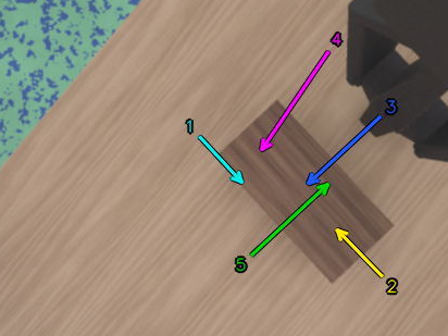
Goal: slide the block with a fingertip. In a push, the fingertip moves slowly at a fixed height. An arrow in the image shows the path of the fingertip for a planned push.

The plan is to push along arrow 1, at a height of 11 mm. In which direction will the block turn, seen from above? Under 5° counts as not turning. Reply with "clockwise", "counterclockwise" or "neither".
counterclockwise
